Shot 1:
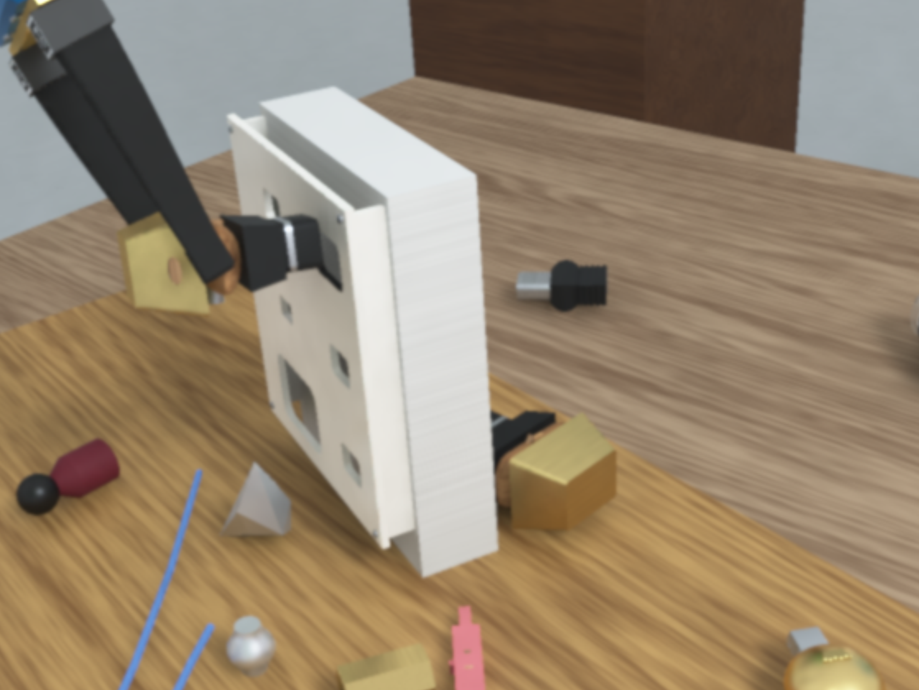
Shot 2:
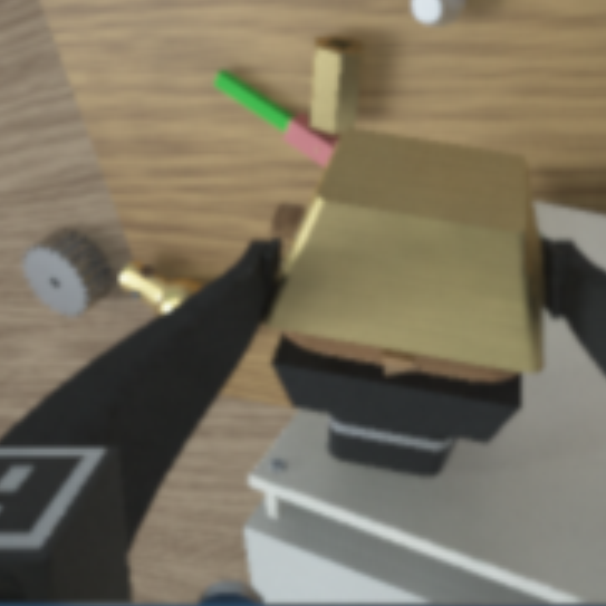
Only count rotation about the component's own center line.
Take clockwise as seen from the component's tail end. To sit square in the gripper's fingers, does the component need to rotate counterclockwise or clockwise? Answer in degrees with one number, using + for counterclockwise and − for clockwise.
9
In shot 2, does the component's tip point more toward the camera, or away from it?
away
